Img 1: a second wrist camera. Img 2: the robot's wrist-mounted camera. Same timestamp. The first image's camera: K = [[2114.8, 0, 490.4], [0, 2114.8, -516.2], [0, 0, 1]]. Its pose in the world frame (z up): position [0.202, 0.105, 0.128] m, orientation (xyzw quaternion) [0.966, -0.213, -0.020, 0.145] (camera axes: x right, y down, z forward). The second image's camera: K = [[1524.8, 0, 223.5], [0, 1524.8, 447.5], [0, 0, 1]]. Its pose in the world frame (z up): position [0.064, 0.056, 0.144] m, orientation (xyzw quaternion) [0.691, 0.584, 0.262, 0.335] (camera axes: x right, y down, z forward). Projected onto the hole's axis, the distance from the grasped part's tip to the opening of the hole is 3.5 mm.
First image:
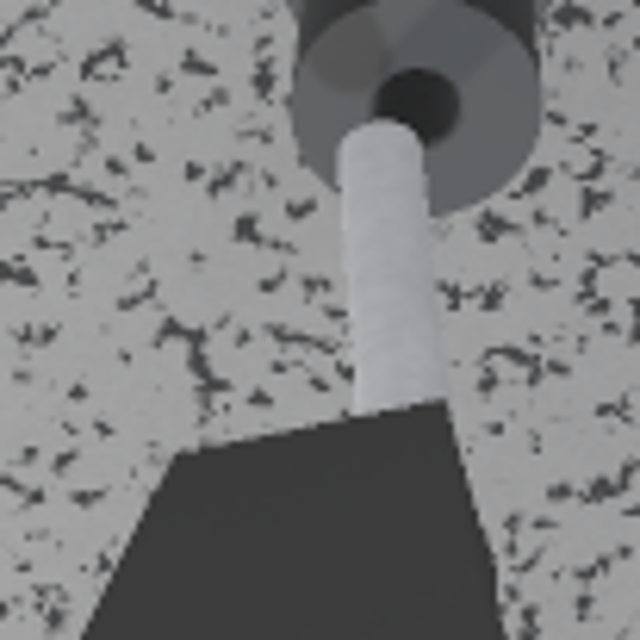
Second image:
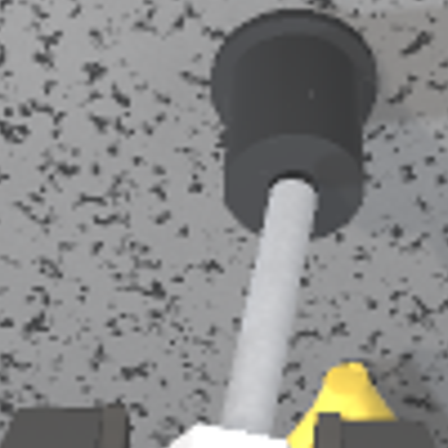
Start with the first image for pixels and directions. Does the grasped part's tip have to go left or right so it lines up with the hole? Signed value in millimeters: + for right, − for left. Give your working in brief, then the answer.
Tip at (379, 154), hole at (416, 108)
Gap along the axis ≈ 3.5 mm
Pushed straight in, it lands at (381, 119)
Its miss has a component of 35.0 px left
Scale that way ≈ 16.94 px/mm
Offset = 35.0 / 16.94 = 2.1 mm
Final answer: 2.1

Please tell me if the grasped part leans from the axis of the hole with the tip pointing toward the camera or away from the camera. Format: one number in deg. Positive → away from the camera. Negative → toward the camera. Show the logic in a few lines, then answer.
If it were straight, the grasped part would be seen about 34° from end-on
It's seen about 42° from end-on
Its back end leans 42 - 34 = 8° away from the camera, so its tip points toward the camera
Final answer: -8

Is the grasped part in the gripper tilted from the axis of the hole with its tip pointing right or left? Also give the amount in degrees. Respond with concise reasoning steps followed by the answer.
Tip at (379, 154)
10 mm back along its center line: (392, 284)
If it were straight, that would be at (375, 266)
The difference has a component of 17.9 px right
At about 18.85 px/mm, that's 17.9 / 18.85 = 0.9 mm
Its back end leans asin(0.9 / 10) = 5° that way, so its tip points left
Final answer: 5° left

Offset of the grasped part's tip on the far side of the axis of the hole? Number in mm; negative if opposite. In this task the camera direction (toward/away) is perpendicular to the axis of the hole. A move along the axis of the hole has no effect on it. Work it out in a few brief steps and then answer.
The first image: tip at (379, 154), hole at (416, 108)
The second image: tip at (293, 196), hole at (294, 190)
Let g be the gap along the axis, d the offset away from the first image's camera, and s the offset to the right in the first image
s ≈ -2.1 mm
In the first image it looks 2.5 mm out along the axis: 0.55 g + 0.84 d + 0.01 s = 2.5
In the second image it looks 0.6 mm out along the axis: 0.65 g - 0.24 d + 0.72 s = 0.6
Solving: g = 3.5 mm, d = 0.7 mm
Final answer: 0.7
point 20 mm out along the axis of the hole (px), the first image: (413, 337)
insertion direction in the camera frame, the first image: [-0.02, -0.29, 0.96]
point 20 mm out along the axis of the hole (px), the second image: (294, 325)
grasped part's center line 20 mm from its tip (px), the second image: (263, 341)
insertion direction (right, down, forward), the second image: [0.03, -0.77, 0.64]
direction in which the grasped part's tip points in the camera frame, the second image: [0.17, -0.79, 0.58]
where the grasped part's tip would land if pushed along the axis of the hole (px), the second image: (293, 174)
